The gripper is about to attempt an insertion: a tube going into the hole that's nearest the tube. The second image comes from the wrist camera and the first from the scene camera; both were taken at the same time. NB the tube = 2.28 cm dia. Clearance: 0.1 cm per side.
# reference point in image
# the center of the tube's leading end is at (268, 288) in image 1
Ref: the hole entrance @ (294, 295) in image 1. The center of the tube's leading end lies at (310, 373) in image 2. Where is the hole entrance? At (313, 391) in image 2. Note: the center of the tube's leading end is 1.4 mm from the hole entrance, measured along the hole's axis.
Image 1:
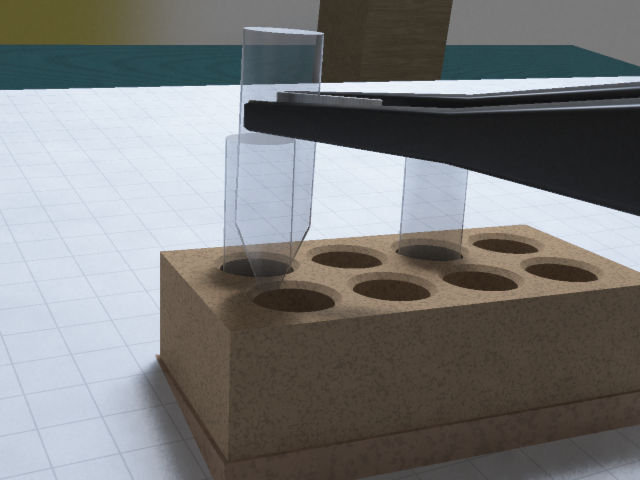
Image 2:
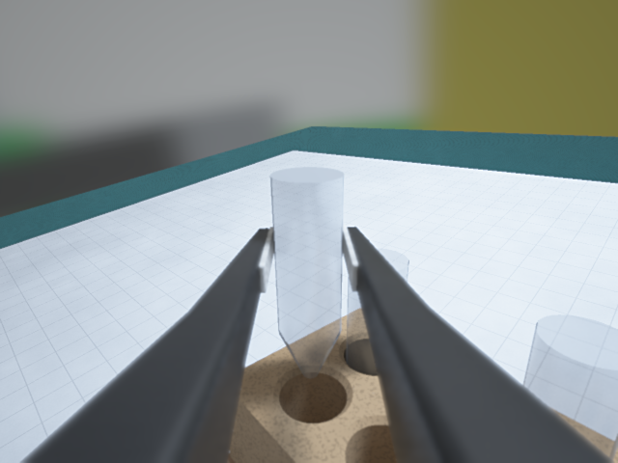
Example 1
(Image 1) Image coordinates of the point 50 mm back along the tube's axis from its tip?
(278, 125)

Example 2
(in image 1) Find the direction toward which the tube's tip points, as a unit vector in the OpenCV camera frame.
[-0.07, 0.96, 0.28]

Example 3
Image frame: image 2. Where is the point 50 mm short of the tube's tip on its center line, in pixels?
(308, 253)

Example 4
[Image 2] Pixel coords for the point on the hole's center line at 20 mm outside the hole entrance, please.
(312, 345)

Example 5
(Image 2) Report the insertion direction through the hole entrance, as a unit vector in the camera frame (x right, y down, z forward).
[0.01, 0.94, 0.33]

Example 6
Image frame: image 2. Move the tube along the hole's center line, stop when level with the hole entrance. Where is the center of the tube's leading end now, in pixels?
(310, 375)

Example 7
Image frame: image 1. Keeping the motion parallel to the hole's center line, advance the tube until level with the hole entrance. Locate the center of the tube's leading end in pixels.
(268, 292)

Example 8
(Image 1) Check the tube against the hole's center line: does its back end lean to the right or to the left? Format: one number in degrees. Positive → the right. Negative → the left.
1

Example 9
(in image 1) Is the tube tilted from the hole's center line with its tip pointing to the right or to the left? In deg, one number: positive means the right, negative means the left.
-1

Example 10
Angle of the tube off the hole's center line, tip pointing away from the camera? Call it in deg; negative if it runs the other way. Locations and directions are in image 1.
0

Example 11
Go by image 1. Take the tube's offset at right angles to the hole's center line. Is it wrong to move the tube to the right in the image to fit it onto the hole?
No

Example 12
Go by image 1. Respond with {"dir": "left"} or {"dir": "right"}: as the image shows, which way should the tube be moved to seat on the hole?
{"dir": "right"}

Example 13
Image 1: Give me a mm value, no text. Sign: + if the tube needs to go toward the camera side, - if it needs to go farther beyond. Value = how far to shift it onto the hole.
2

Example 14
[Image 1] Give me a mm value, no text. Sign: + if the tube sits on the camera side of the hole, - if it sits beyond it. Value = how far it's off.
-2

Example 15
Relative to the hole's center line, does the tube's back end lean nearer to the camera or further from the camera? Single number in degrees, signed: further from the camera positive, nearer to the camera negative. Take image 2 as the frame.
-1

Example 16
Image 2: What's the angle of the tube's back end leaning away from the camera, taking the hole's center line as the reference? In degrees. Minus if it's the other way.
-1
